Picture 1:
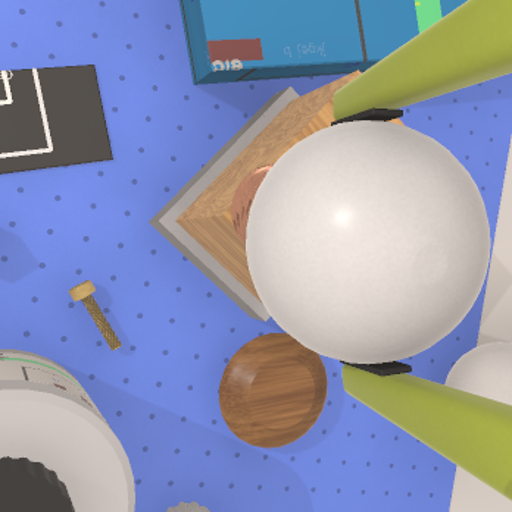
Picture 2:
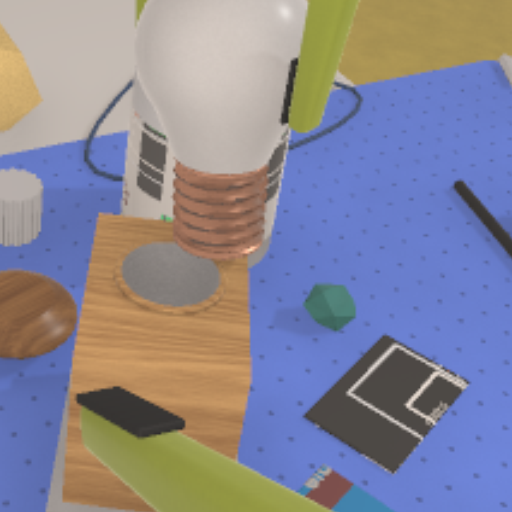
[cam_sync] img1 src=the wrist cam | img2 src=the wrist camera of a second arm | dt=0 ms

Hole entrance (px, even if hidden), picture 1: [336, 203]
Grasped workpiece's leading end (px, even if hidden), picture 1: [275, 210]
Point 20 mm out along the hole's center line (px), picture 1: [369, 199]
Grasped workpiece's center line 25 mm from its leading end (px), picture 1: [310, 222]
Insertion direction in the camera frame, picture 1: [-0.47, 0.00, 0.88]
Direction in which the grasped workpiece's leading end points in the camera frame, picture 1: [-0.44, -0.16, 0.89]
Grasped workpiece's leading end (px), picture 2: [217, 238]
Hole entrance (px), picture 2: [170, 272]
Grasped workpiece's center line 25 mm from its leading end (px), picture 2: [221, 156]
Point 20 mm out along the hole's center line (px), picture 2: [178, 212]
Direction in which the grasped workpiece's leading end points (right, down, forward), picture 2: [0.00, 0.93, 0.36]
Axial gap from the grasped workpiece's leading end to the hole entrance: 2.0 mm
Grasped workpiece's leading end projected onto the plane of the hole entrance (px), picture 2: [216, 244]
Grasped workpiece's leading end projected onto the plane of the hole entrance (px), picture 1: [273, 210]
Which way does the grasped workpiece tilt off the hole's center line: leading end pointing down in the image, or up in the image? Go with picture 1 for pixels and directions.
Up
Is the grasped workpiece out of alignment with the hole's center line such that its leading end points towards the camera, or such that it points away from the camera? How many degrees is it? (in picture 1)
Away, 3.0 degrees
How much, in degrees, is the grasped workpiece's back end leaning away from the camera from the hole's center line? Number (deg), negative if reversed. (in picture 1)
-3.0
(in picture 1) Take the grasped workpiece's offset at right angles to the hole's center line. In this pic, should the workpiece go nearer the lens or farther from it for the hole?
Farther
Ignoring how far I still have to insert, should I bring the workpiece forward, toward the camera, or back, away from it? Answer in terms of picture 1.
I should bring it back.
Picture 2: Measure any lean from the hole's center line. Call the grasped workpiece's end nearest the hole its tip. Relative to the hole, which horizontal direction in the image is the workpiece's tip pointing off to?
Right
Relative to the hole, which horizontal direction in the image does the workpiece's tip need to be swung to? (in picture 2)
Left
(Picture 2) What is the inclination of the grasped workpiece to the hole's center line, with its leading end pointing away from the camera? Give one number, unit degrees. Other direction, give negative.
-7.5
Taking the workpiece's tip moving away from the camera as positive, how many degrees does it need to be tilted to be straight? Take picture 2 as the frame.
7.5°
